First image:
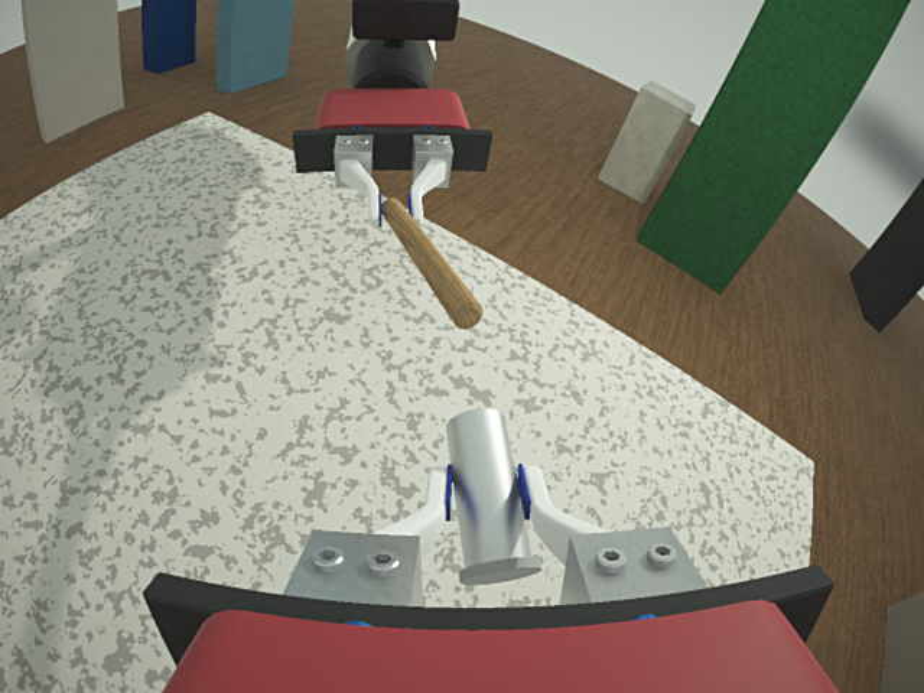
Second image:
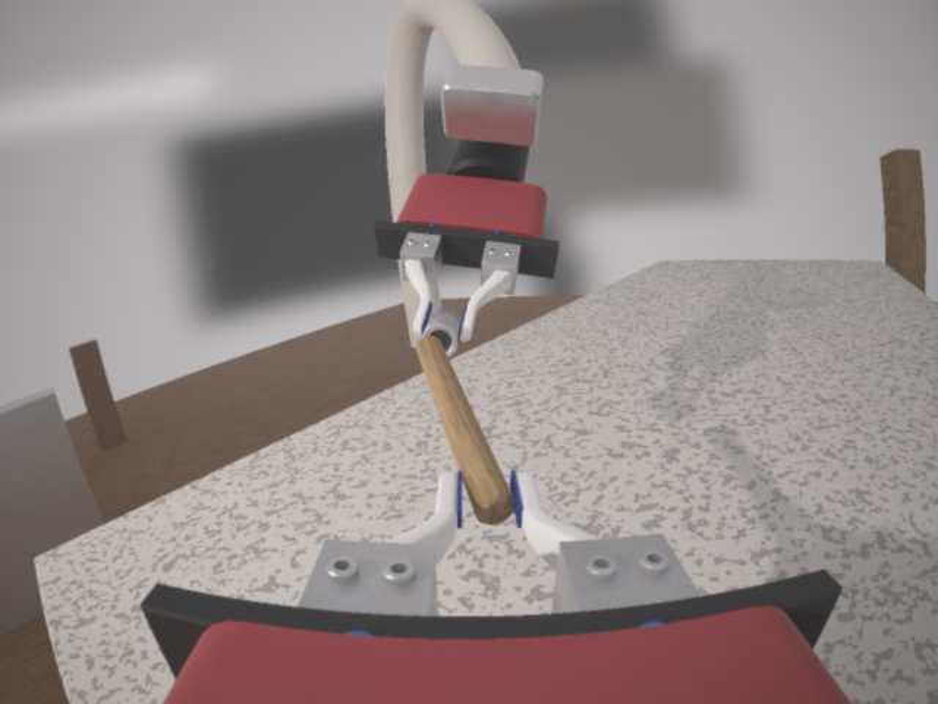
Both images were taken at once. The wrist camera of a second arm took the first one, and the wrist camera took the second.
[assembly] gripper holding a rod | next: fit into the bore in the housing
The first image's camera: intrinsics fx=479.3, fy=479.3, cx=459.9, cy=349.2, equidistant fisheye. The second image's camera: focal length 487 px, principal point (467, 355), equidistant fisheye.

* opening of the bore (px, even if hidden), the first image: (475, 423)
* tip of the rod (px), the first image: (470, 318)
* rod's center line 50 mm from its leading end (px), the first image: (414, 240)
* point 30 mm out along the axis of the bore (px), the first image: (459, 329)
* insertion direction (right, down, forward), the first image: [0.13, 0.80, -0.59]
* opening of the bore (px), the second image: (439, 342)
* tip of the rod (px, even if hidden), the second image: (428, 345)
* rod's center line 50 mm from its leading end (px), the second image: (461, 427)
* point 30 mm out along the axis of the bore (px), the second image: (435, 360)
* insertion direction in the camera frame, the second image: [0.00, -0.23, 0.97]
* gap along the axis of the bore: 29.7 mm
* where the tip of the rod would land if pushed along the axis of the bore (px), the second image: (433, 330)
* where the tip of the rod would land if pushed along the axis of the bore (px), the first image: (487, 412)

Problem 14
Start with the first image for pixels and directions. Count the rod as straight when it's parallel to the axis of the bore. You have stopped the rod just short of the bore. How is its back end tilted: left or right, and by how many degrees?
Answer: Left, 16°

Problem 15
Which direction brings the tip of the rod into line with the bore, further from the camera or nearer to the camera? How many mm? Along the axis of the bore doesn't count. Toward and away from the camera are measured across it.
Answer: further, 4.4 mm

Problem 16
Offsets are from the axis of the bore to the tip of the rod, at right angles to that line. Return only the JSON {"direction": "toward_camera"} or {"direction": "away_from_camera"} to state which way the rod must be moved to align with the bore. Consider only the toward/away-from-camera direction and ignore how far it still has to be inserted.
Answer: {"direction": "away_from_camera"}

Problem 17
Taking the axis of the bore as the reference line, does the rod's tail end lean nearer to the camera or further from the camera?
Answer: further

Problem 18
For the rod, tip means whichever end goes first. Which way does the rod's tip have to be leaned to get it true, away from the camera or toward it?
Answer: Away

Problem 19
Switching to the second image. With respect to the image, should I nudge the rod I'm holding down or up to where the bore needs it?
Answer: down

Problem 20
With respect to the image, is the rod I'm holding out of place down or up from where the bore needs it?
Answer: up
